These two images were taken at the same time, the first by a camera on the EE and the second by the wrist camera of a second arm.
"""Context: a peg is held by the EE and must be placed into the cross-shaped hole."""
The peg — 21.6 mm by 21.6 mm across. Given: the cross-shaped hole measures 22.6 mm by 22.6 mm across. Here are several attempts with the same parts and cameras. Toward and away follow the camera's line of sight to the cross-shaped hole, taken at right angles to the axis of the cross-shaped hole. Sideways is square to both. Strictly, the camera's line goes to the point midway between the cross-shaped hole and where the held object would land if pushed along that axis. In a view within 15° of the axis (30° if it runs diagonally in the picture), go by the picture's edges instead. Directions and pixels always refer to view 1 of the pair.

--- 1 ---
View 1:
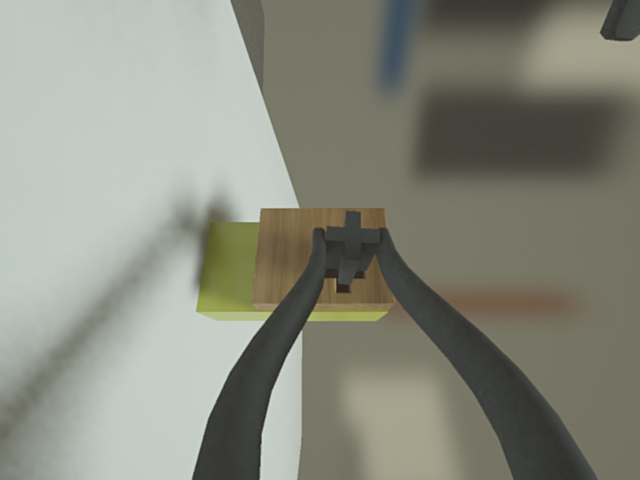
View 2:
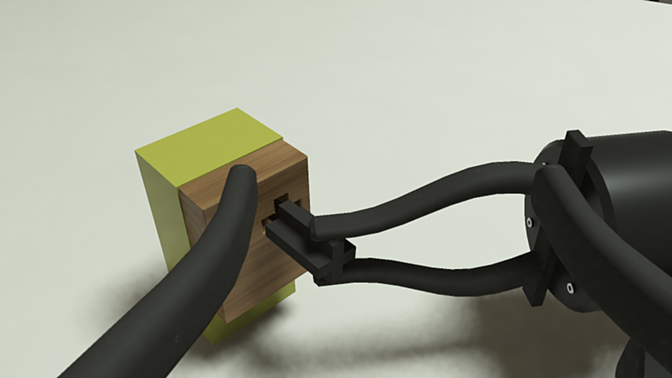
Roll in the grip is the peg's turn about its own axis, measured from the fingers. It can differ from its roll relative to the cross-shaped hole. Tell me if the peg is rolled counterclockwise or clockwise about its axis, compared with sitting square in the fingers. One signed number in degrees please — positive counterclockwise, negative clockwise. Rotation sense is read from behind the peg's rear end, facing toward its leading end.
-4.0

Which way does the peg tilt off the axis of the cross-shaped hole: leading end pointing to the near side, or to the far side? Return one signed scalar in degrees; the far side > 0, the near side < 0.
0.0

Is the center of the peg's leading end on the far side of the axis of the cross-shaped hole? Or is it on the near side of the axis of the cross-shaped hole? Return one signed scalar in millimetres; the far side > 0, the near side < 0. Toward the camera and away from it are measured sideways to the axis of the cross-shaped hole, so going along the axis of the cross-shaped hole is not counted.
2.6

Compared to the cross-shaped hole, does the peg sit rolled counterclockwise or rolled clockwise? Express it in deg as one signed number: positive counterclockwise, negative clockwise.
-4.0

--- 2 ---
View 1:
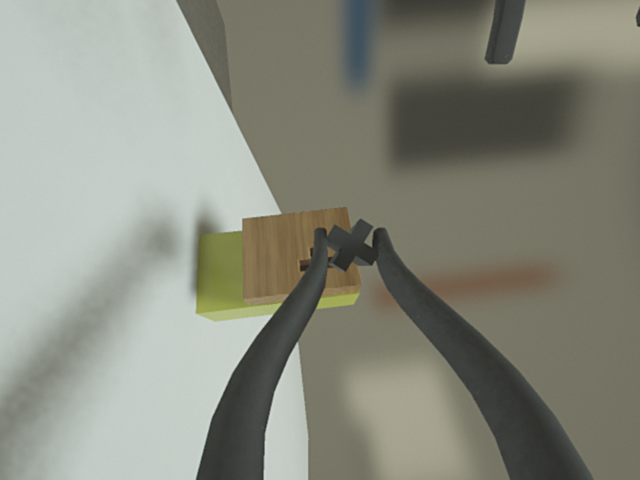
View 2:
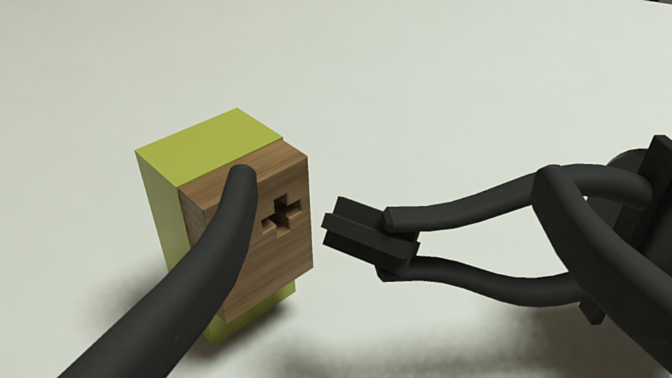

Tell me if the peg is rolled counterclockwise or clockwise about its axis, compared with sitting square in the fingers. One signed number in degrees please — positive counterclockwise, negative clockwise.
-32.2

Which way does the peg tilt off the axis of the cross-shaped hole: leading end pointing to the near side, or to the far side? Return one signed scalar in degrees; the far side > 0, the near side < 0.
18.3

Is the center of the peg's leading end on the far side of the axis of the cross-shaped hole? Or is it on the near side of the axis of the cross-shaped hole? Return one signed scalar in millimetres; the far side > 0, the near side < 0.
-1.6

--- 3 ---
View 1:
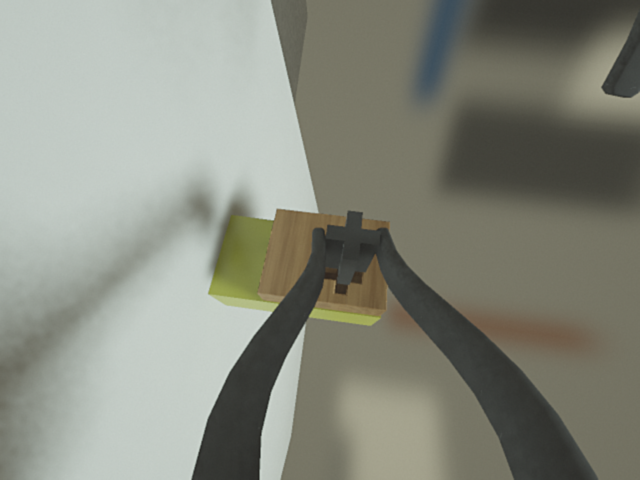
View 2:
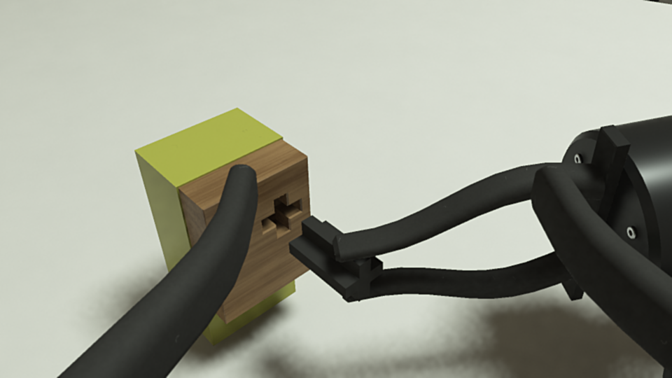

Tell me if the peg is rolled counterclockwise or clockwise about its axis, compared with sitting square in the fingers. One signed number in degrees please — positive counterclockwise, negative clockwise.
-7.7

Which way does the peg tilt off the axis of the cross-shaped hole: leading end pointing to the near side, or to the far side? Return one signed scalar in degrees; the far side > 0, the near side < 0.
0.1

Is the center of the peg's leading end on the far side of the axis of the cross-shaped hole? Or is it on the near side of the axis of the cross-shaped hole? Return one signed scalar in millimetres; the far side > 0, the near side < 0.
0.1

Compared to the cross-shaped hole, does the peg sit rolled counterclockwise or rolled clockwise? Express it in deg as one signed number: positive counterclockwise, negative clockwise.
0.0

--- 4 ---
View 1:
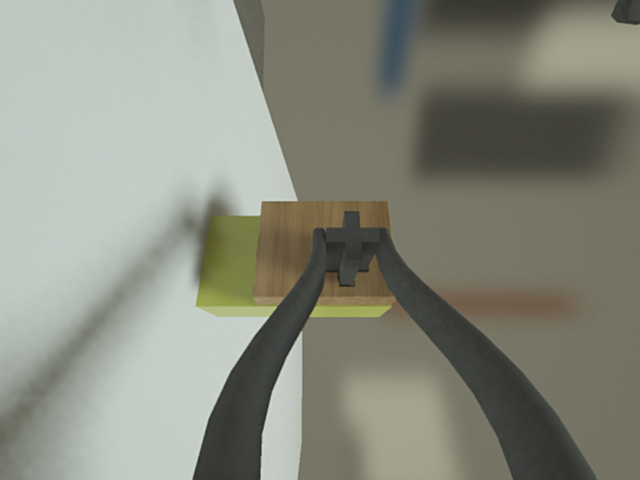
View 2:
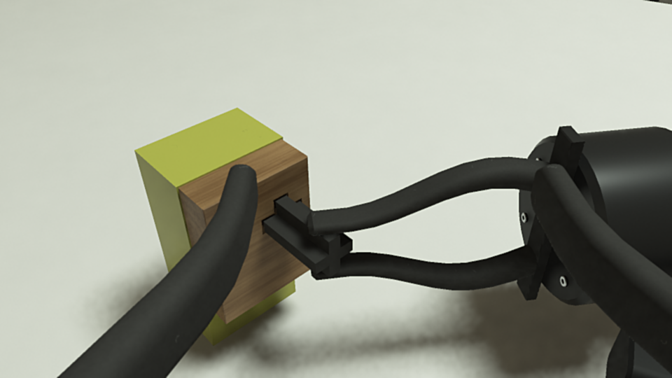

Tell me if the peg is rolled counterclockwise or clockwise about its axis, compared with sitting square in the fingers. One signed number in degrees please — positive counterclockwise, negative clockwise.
0.0

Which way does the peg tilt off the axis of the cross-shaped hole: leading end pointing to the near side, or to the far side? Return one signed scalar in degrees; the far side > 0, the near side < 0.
0.0

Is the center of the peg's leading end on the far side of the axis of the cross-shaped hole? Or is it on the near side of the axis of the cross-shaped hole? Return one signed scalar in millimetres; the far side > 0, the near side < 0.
0.0

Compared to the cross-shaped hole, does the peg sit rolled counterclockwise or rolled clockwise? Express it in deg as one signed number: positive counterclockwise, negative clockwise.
0.0

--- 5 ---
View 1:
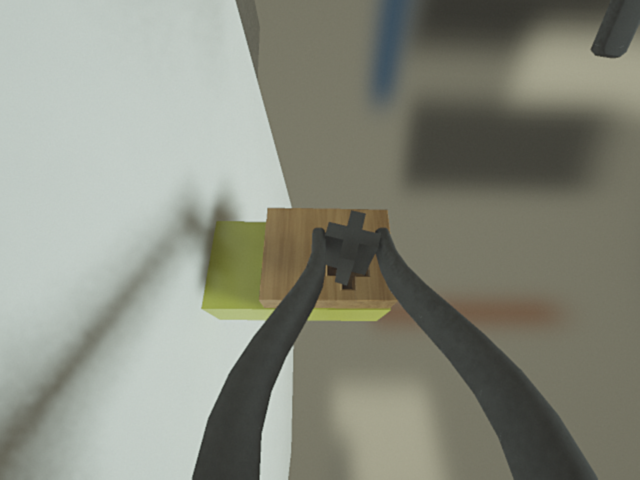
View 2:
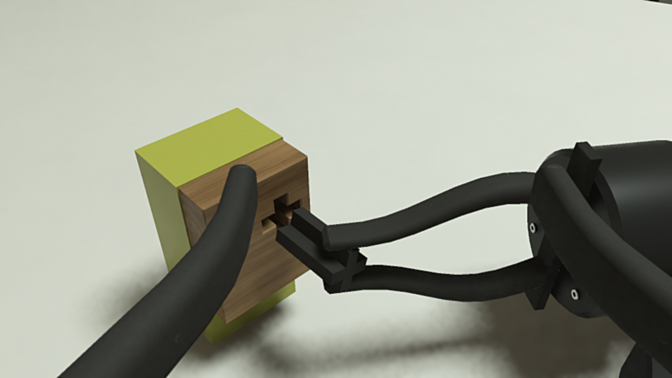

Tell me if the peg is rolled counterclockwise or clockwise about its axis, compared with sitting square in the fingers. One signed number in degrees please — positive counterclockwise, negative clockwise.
-14.9

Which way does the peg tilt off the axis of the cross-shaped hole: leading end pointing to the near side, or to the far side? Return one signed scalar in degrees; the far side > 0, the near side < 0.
1.9

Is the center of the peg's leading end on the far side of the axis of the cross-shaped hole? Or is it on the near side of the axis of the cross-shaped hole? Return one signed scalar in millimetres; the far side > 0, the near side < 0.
-1.0

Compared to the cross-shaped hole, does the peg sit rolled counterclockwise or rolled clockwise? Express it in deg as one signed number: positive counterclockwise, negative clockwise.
-14.9
